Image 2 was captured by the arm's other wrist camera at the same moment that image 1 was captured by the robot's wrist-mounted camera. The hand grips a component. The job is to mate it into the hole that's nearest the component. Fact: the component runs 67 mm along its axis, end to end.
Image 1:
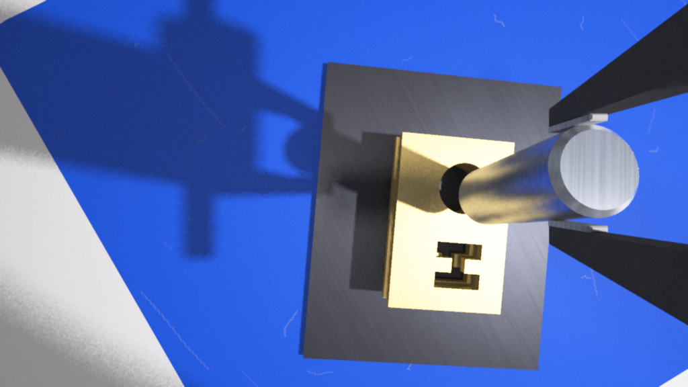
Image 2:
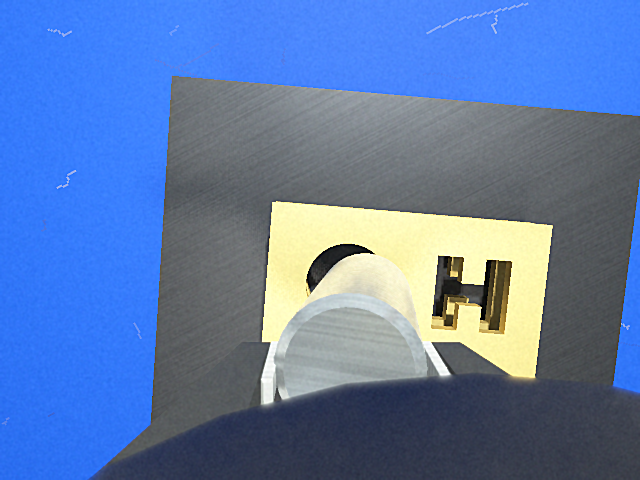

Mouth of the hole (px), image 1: (464, 188)
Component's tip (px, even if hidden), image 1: (484, 196)
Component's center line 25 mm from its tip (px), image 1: (513, 189)
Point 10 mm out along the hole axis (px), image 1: (472, 188)
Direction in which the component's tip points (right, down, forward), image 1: [-0.06, 0.12, 0.99]
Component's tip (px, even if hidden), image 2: (365, 297)
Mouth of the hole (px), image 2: (347, 284)
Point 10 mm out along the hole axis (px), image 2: (349, 290)
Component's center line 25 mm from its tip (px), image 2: (361, 316)
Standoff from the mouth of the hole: 22.7 mm
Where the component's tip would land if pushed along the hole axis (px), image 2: (359, 284)
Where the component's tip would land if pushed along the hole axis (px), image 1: (464, 196)
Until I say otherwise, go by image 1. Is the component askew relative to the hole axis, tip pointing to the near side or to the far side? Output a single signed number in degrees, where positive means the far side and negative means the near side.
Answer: 0
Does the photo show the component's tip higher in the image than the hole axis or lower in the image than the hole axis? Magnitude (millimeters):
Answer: 3.9 mm lower
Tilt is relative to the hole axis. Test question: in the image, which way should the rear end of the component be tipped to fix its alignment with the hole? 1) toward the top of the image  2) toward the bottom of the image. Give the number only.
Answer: 2
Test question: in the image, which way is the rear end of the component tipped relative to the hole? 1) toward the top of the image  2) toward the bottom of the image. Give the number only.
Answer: 1
